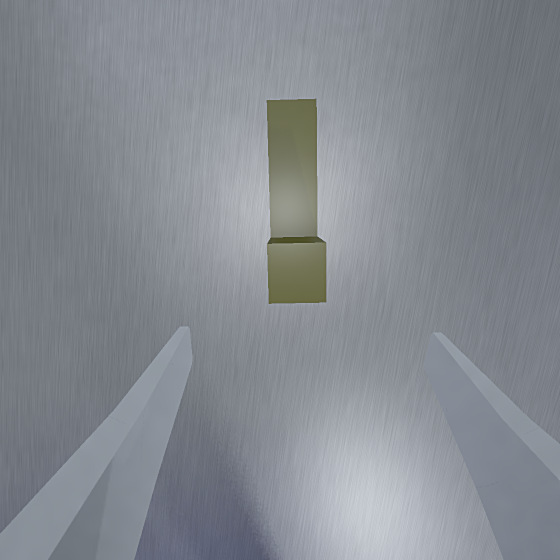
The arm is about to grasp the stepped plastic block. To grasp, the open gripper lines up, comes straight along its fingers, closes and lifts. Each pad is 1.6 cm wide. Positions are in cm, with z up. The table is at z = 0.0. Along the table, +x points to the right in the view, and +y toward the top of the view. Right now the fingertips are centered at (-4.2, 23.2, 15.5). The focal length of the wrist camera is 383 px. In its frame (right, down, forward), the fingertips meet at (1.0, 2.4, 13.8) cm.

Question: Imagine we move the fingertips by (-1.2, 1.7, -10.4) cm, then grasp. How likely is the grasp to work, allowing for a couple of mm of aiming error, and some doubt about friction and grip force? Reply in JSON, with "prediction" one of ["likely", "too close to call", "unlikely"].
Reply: {"prediction": "likely"}

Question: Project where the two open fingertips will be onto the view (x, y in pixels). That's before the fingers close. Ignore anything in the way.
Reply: (210, 260) and (347, 263)

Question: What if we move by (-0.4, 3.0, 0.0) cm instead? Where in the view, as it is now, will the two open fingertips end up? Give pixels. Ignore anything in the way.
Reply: (177, 262) and (423, 267)

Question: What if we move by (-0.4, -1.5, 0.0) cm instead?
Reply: (181, 383) and (413, 389)

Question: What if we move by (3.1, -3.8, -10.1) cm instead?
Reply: (280, 348) and (414, 351)

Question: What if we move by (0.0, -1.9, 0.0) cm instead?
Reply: (193, 393) and (424, 398)

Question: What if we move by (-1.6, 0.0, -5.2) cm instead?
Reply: (184, 308) and (356, 312)

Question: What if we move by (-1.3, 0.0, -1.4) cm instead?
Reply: (166, 331) and (380, 336)

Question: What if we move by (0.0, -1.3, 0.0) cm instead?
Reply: (192, 377) and (425, 383)
